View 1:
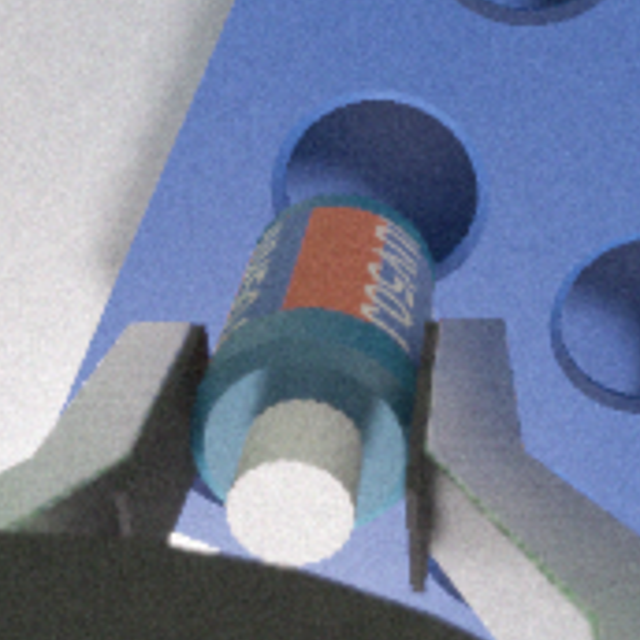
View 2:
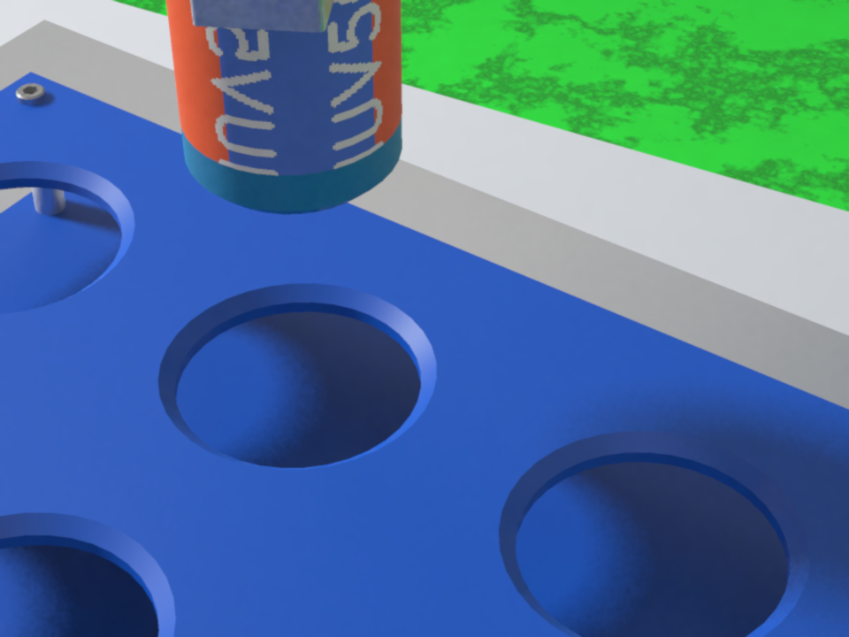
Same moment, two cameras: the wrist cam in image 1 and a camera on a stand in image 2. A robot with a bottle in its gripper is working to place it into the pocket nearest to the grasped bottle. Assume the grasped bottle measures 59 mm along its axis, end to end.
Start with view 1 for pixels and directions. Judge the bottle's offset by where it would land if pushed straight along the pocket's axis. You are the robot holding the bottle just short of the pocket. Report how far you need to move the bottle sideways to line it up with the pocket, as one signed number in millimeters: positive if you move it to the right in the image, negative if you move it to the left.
+2.5 mm
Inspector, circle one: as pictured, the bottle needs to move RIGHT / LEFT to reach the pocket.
Right
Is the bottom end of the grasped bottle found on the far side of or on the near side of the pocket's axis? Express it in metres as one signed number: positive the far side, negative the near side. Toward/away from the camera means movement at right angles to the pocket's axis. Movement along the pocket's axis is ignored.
0.0000
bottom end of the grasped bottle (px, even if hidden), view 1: [344, 272]
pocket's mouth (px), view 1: [380, 196]
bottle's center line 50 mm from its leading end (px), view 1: [301, 466]
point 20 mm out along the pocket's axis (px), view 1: [369, 244]
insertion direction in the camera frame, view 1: [-0.01, -0.46, 0.89]
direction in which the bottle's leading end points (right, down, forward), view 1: [-0.03, -0.46, 0.89]
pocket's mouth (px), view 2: [297, 370]
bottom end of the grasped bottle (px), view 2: [294, 158]
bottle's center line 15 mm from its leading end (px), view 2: [287, 50]
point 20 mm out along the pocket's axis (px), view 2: [290, 248]
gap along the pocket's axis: 0.0317 m
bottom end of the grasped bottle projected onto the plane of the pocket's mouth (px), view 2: [306, 358]
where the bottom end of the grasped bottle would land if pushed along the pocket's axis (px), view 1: [365, 192]
